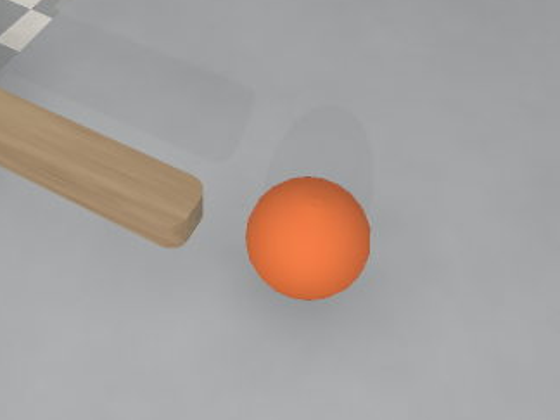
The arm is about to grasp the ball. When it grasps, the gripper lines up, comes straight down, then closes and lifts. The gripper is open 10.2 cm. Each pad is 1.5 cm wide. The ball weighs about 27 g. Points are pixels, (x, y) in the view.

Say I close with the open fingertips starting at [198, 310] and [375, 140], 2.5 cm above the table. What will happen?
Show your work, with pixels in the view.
Way in: clear.
The fingers overlap it by 1.9 cm from their tips.
Width at the pads: 4.2 cm
Once gripped, the pads press on it about 10° from head-on.
Weight: about 27 g
Center of mass: [307, 238], 0.8 cm horizontally from the middle of where it's gripped
The pads can hold that.
Answer: It's held firmly, and lifts cleanly.
